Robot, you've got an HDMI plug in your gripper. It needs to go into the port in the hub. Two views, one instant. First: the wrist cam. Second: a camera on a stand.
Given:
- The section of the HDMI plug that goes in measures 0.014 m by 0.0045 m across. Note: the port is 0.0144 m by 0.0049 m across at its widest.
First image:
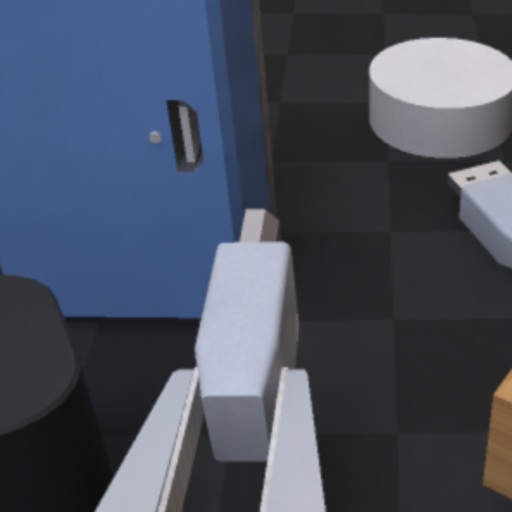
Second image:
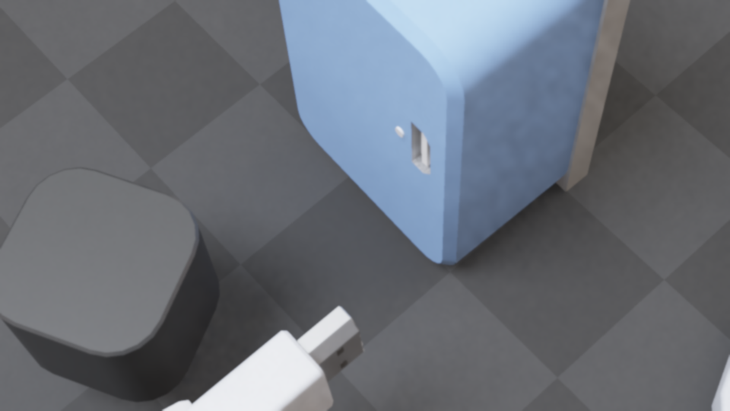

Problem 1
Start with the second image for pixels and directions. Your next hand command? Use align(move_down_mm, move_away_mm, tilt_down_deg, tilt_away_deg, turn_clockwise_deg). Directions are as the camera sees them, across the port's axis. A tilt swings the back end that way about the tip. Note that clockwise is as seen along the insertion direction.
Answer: align(-16.3, 5.6, -1, -1, 1)
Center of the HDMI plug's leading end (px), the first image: (266, 245)
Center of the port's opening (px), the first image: (186, 137)
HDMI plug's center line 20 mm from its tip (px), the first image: (251, 344)
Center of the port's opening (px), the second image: (420, 151)
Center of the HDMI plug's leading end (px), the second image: (353, 330)
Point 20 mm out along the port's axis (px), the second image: (330, 221)
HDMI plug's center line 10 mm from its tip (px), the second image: (305, 370)
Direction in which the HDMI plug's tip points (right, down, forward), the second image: [0.76, -0.61, 0.23]
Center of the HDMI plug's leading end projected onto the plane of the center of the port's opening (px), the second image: (489, 220)
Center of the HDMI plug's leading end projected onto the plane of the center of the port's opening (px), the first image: (286, 140)
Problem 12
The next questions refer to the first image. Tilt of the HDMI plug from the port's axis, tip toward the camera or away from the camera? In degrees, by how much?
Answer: Toward, 1°
